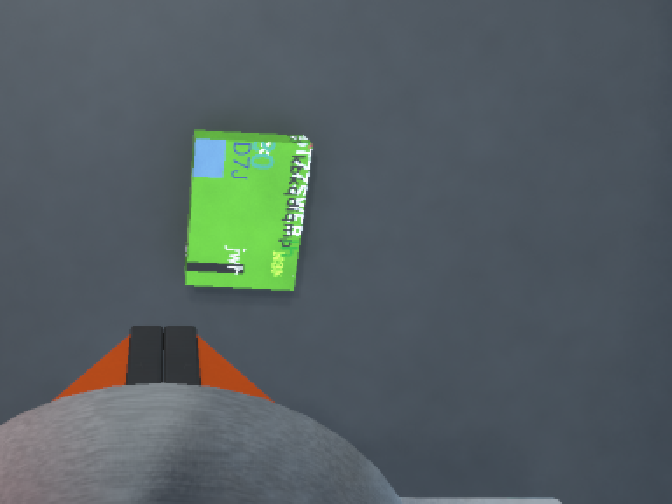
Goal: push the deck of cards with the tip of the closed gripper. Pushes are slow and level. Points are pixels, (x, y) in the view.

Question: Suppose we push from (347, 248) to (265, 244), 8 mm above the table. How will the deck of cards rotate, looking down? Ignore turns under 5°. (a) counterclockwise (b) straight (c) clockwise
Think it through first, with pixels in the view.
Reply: In the view, it goes mostly left.
The center of mass is at (244, 211).
The push's line passes below the center of mass.
Pushing left, below the center of mass, turns it clockwise.
Answer: c
